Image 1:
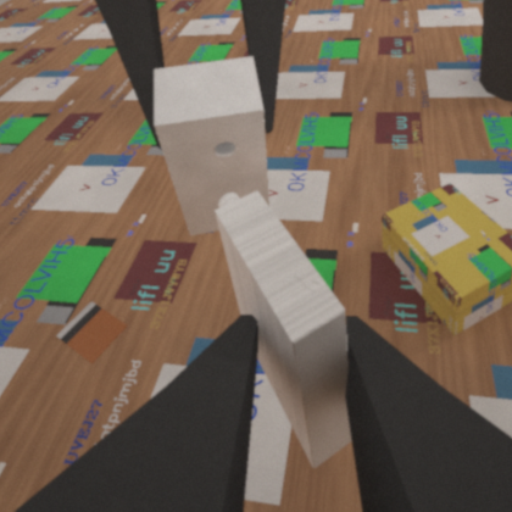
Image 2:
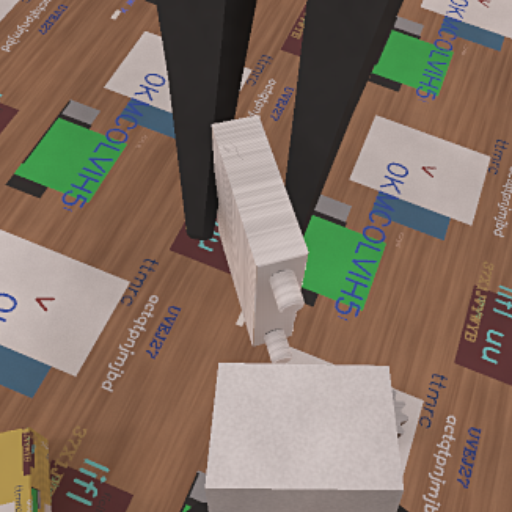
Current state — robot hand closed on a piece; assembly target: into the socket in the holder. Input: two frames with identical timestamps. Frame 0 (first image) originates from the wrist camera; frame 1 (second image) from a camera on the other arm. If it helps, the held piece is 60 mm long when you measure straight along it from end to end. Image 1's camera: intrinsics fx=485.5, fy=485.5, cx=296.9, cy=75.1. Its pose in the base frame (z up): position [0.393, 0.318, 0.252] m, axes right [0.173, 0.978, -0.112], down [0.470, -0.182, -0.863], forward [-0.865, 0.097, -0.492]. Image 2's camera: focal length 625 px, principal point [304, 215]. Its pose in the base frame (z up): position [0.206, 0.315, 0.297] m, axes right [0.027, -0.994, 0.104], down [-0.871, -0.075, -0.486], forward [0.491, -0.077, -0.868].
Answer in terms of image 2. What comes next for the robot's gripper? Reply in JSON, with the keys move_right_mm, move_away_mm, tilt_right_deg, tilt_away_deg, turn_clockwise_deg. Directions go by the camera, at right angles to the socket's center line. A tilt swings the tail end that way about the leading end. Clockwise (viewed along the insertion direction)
{"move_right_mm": -0.1, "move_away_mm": 8.1, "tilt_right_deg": 18, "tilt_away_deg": 17, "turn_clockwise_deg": 0}
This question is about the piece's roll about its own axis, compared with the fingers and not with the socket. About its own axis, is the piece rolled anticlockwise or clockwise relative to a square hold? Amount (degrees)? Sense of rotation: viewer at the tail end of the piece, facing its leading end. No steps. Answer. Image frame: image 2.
8° anticlockwise
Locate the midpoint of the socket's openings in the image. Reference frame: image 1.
[230, 181]
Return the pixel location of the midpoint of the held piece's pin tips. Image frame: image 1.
[238, 247]
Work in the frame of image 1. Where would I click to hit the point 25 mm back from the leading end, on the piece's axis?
[269, 299]
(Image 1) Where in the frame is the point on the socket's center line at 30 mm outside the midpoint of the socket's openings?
[239, 249]
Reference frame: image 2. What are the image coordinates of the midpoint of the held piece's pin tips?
[287, 338]
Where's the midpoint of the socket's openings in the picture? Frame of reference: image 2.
[284, 454]
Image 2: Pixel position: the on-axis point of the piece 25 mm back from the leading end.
[263, 266]
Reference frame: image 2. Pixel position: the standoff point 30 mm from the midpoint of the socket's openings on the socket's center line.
[286, 360]
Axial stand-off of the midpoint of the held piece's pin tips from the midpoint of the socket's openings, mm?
33 mm
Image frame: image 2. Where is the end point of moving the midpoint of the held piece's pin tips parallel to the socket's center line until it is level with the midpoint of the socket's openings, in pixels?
[285, 440]
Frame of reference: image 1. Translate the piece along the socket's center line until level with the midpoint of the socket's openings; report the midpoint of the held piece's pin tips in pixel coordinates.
[229, 171]
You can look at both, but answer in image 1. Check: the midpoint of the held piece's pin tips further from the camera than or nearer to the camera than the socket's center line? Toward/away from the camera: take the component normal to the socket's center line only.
Nearer
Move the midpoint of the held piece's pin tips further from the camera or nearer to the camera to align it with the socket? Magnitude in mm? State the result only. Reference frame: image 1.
8 mm further
